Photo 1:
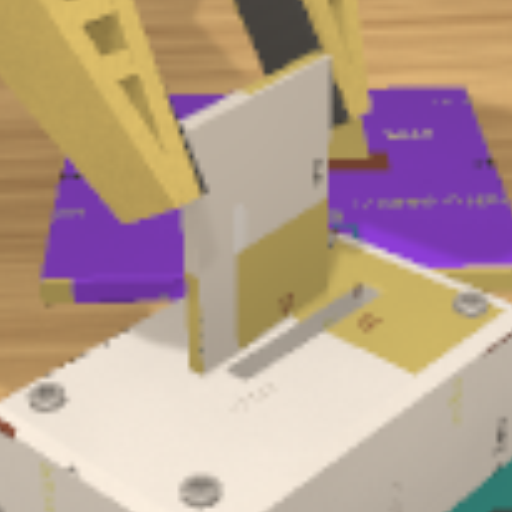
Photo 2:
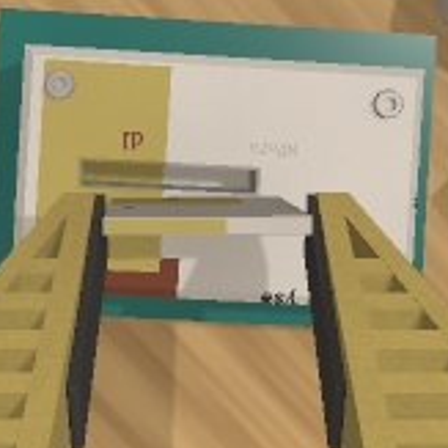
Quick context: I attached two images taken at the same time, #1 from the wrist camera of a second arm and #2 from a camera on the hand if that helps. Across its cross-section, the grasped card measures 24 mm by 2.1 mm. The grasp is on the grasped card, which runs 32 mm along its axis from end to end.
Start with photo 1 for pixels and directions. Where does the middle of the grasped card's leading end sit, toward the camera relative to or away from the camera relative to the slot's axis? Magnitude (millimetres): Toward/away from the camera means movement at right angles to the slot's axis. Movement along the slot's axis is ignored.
toward, 1 mm

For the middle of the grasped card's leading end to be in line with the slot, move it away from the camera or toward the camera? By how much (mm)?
away, 1 mm

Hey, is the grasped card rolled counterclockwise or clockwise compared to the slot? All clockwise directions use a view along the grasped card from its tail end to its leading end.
counterclockwise

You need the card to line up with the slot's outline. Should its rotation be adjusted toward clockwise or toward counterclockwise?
It should be adjusted toward clockwise.

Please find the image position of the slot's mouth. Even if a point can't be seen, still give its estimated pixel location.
[306, 326]

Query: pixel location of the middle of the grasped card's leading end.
[261, 328]

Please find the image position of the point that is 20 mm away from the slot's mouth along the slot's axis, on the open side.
[306, 180]

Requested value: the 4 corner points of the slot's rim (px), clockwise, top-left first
[224, 366], [361, 280], [383, 289], [245, 377]

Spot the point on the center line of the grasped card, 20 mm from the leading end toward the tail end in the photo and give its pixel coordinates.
[258, 182]

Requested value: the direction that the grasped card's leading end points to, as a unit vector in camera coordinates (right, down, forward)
[0.04, 0.87, 0.48]

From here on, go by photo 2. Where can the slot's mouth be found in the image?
[169, 177]

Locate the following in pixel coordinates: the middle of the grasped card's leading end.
[196, 204]

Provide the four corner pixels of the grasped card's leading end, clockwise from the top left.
[112, 197], [279, 196], [279, 211], [112, 211]

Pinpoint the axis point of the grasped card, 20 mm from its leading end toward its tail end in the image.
[203, 216]

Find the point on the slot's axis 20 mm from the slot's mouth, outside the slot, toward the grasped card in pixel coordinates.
[172, 186]

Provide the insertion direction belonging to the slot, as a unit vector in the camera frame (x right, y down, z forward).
[-0.05, -0.01, 1.00]

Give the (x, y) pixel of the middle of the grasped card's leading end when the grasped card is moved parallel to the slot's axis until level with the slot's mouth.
[196, 204]

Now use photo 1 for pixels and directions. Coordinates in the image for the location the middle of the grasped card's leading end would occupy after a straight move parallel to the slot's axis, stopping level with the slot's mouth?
[261, 329]
